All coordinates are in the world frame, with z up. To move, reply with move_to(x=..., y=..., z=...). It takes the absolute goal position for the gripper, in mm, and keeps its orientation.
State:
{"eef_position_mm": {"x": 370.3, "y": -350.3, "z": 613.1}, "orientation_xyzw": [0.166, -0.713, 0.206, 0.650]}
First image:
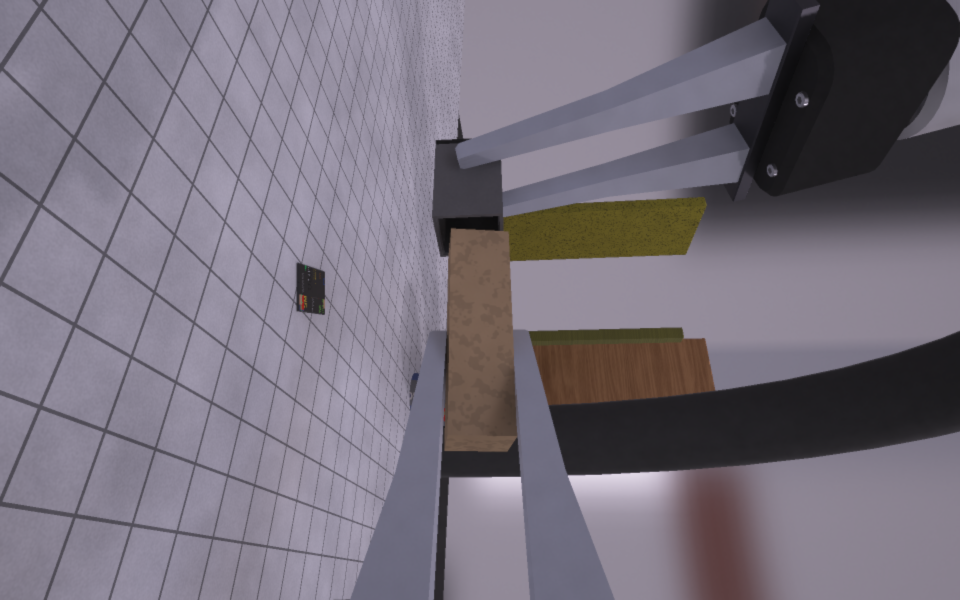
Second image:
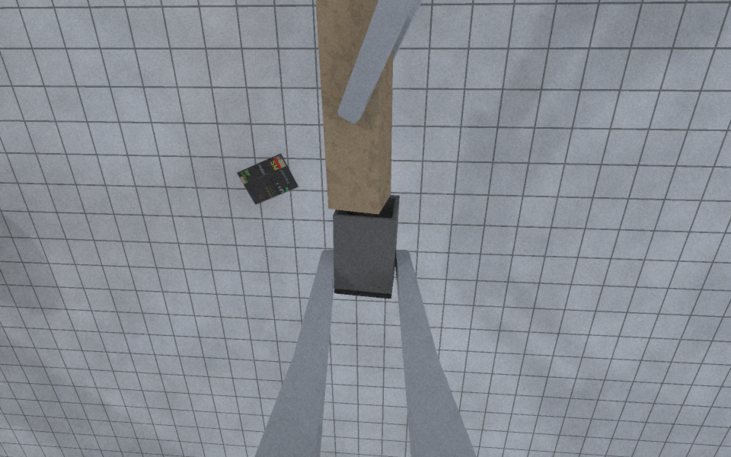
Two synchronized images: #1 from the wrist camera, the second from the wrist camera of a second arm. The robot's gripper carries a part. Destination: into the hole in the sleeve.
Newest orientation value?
[0.166, -0.713, 0.206, 0.650]
